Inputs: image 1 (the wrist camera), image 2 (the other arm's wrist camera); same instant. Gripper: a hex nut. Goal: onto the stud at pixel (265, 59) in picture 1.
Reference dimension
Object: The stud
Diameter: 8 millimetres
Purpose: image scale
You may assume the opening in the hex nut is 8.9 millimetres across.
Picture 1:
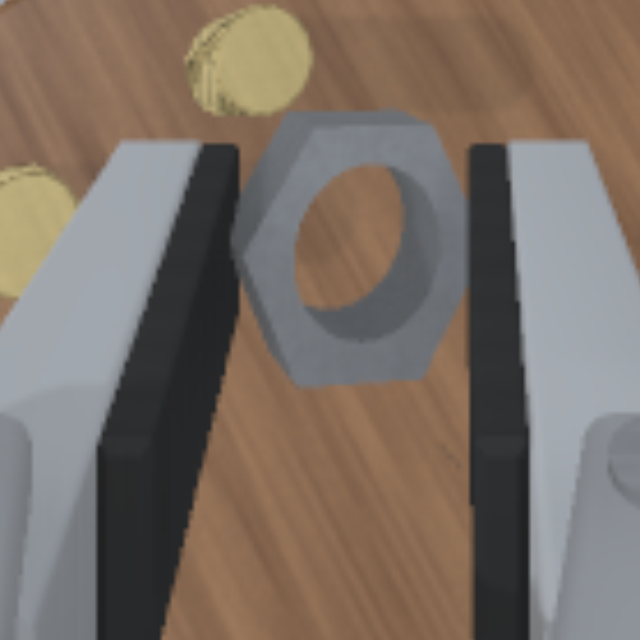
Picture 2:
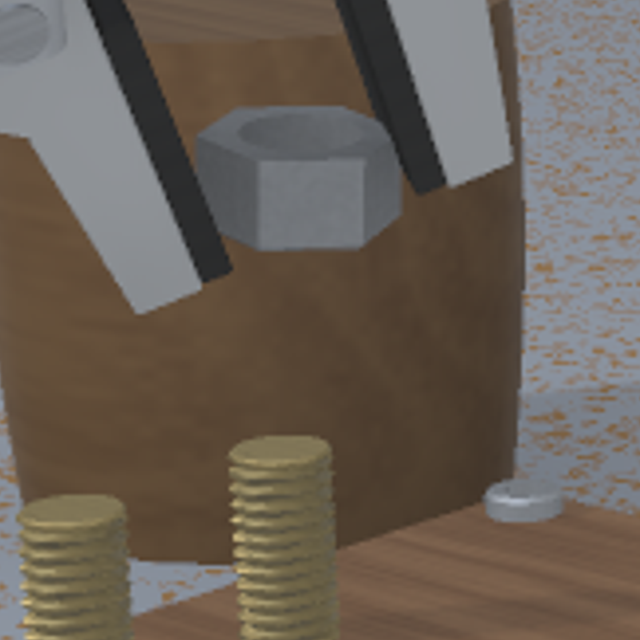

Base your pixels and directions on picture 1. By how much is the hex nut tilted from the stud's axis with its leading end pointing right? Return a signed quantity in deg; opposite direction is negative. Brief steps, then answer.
Leading end at x=335, y=225
10 mm back along its center line: x=385, y=264
If it were straight, that would be at x=379, y=236
The difference has a component of 7.5 px right
At about 17.2 px/mm, that's 7.5 / 17.2 = 0.4 mm
Its back end leans asin(0.4 / 10) = 2° that way, so its leading end points left
=> -2
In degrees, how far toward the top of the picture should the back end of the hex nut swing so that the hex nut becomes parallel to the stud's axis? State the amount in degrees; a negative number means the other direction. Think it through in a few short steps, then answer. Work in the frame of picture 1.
Leading end at x=335, y=225
10 mm back along its center line: x=385, y=264
If it were straight, that would be at x=379, y=236
The difference has a component of 28.3 px toward the bottom of the picture
At about 21.16 px/mm, that's 28.3 / 21.16 = 1.3 mm
Its back end leans asin(1.3 / 10) = 7° that way, so its leading end points toward the top of the picture
=> 7
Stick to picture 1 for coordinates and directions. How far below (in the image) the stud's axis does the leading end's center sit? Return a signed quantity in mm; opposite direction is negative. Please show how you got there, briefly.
Leading end at x=335, y=225, stud at x=265, y=59
Gap along the axis ≈ 19.6 mm
Pushed straight on, it lands at x=271, y=207
Its miss has a component of 148.6 px toward the bottom of the picture
Scale that way ≈ 14.95 px/mm
Offset = 148.6 / 14.95 = 9.9 mm
=> 9.9
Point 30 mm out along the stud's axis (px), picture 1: x=366, y=39
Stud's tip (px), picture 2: x=280, y=447
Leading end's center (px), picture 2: x=298, y=221
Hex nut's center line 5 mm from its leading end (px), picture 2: x=299, y=156
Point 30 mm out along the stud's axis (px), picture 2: x=259, y=60
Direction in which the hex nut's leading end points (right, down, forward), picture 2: [-0.06, 0.94, 0.33]
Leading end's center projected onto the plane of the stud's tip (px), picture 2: x=312, y=481
